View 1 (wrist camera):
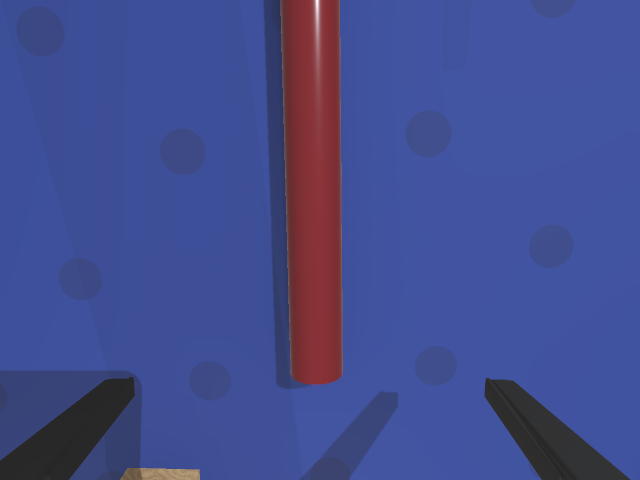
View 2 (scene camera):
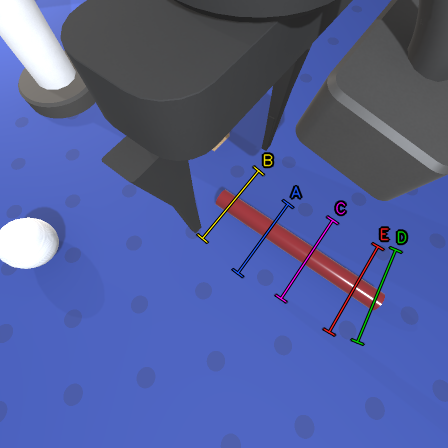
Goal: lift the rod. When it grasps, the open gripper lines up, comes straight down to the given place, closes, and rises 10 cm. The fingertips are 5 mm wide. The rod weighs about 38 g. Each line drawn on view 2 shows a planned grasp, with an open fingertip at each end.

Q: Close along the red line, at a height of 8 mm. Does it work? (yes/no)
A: yes
